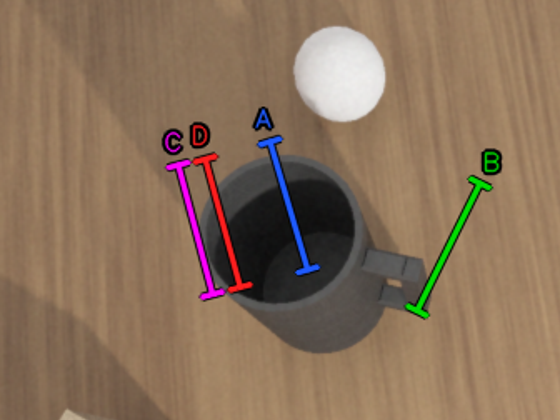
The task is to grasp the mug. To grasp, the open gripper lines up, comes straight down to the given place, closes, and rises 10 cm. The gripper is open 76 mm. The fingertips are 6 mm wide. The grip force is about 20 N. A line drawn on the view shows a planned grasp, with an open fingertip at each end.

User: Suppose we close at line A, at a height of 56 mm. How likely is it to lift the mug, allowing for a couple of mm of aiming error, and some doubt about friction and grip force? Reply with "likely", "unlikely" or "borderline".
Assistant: likely
